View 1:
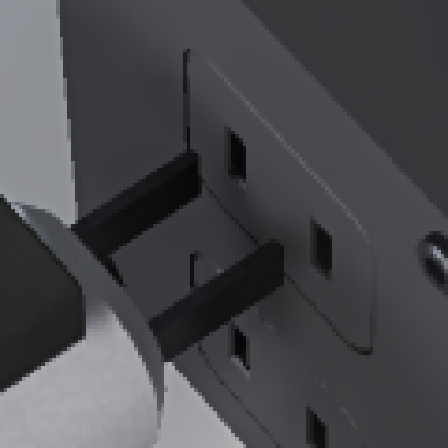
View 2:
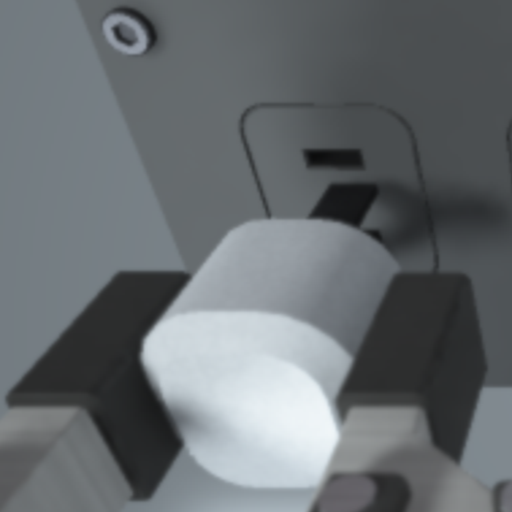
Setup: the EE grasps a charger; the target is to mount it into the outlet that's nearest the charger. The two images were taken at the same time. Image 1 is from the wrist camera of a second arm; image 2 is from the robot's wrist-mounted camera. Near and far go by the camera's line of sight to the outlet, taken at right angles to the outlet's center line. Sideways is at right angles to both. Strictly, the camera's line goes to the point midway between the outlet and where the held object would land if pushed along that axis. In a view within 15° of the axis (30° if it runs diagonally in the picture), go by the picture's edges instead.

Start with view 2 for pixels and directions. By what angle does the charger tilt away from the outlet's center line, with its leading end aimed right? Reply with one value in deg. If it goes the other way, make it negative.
0

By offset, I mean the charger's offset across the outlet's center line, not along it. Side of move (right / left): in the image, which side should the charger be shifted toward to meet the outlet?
Left

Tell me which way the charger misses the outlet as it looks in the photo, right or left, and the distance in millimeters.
Right, 4.2 millimeters

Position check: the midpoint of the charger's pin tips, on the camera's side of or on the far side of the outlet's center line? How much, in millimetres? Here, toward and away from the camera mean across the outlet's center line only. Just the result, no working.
0.5 mm to the far side

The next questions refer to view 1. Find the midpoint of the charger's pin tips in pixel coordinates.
[239, 214]

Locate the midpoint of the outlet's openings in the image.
[278, 203]

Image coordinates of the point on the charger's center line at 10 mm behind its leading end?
[153, 270]

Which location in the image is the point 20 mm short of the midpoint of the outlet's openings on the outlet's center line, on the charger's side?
[105, 317]

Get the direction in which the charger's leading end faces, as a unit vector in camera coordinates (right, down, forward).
[0.79, -0.54, 0.30]

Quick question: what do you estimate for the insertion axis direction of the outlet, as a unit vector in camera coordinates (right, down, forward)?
[0.79, -0.54, 0.30]

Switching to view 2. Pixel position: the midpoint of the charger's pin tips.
[366, 226]

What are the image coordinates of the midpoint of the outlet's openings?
[344, 200]

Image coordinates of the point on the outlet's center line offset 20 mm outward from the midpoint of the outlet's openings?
[294, 281]

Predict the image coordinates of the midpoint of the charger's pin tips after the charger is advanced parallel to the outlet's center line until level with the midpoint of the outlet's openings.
[370, 217]

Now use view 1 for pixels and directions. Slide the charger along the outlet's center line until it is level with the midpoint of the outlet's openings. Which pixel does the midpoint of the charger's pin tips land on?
[259, 201]

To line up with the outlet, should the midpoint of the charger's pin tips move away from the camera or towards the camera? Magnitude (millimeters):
4.0 mm towards

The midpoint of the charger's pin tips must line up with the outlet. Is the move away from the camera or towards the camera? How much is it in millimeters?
4.0 mm towards
